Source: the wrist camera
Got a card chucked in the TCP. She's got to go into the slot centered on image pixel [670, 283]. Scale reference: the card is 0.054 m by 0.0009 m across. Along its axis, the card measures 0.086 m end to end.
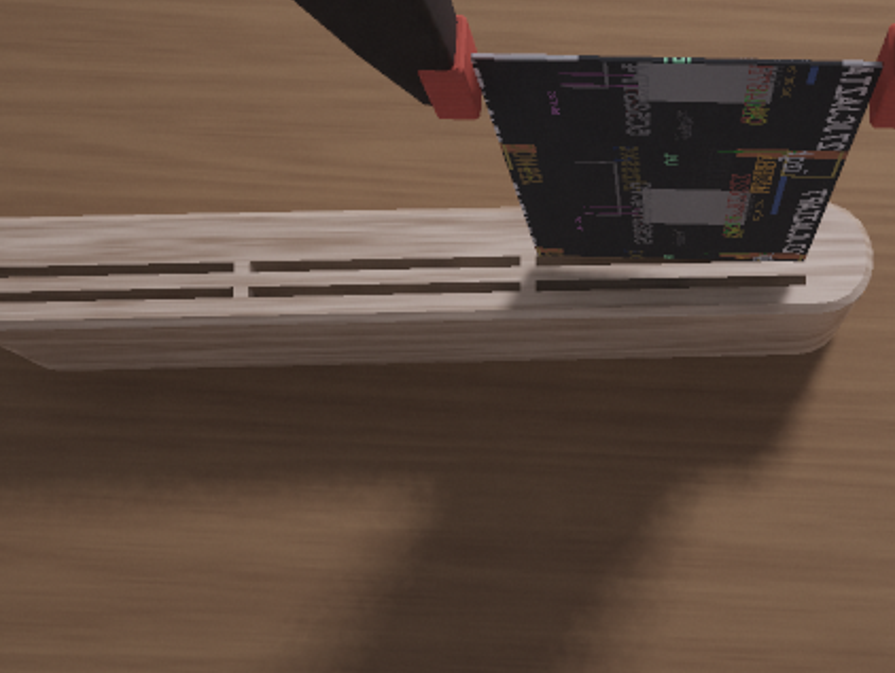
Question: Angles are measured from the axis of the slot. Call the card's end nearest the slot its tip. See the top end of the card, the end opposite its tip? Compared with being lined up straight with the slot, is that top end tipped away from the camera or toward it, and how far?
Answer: Toward the camera, 2 degrees.

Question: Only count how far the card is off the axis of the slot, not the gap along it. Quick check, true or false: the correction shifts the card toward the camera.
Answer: True

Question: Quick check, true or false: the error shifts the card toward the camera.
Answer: False

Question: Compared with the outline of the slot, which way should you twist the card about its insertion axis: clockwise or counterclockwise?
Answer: Twist it counterclockwise.

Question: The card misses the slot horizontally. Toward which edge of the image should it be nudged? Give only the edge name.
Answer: right

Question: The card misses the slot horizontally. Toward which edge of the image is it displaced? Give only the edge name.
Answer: left

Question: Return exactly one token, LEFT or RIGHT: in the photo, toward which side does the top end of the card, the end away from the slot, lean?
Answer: LEFT

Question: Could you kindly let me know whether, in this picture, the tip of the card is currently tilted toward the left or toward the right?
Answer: The tip is tilted toward the right.
